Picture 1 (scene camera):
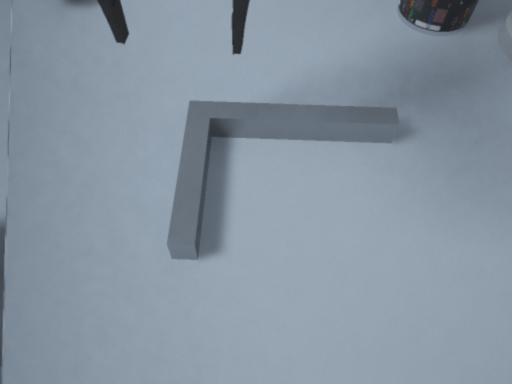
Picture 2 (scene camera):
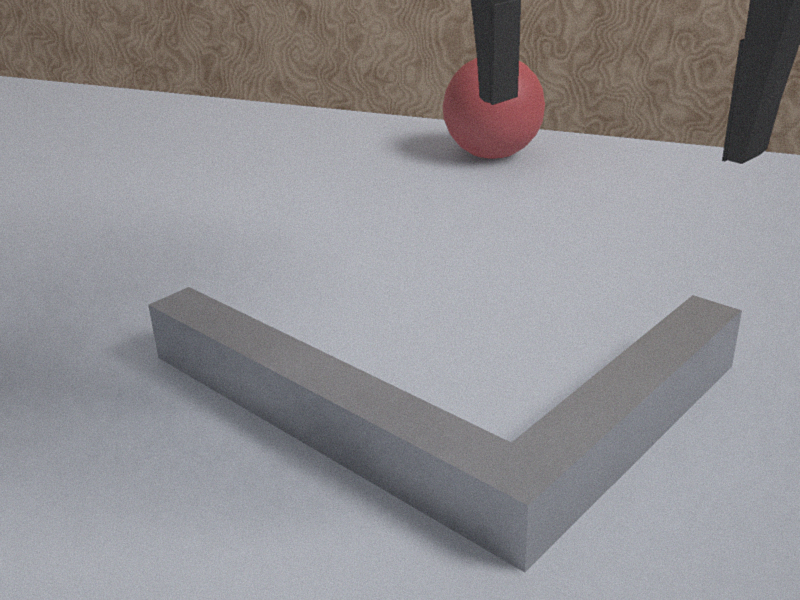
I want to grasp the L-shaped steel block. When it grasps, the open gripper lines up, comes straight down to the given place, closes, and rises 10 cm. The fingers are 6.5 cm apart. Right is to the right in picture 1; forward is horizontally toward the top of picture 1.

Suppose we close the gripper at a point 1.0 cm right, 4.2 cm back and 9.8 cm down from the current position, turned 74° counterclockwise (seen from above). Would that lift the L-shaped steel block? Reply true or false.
false
